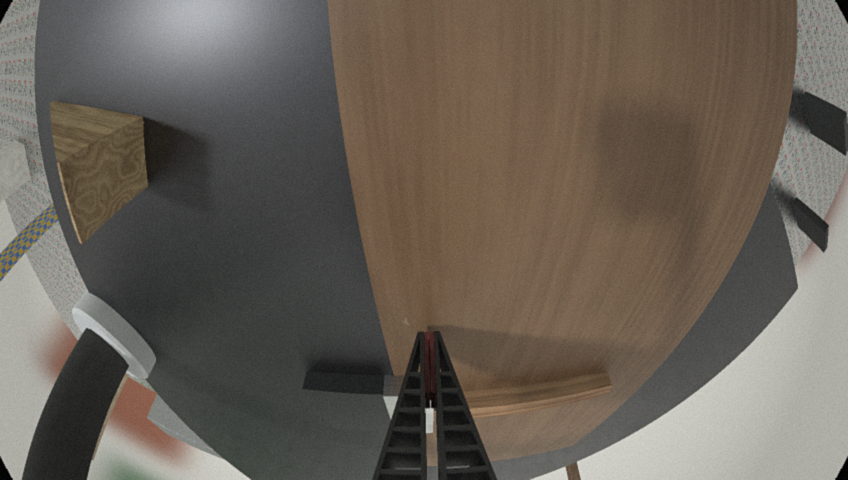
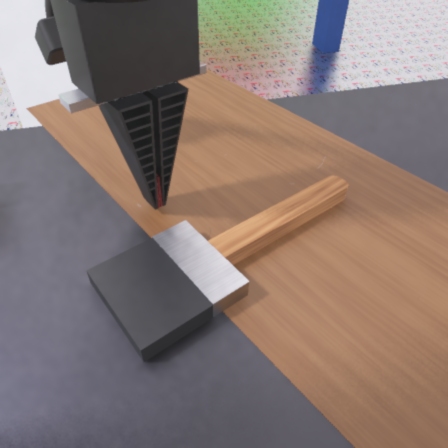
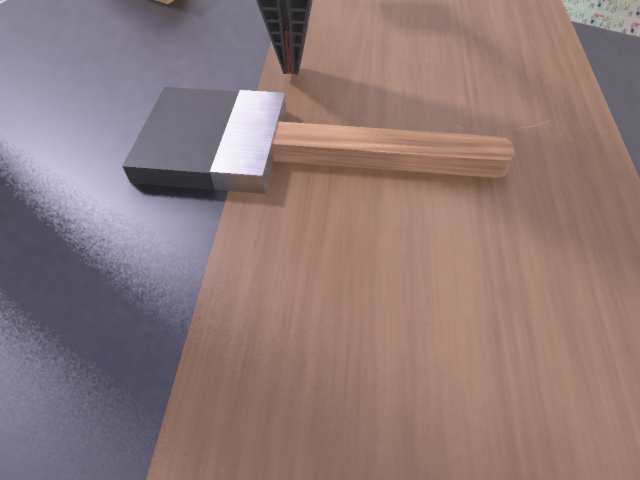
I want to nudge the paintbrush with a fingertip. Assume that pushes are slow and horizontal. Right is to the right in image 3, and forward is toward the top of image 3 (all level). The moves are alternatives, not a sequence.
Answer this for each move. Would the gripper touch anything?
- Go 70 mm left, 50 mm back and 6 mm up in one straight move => Yes.
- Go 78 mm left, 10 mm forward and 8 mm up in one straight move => No.
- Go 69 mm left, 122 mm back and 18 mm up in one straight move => Yes.
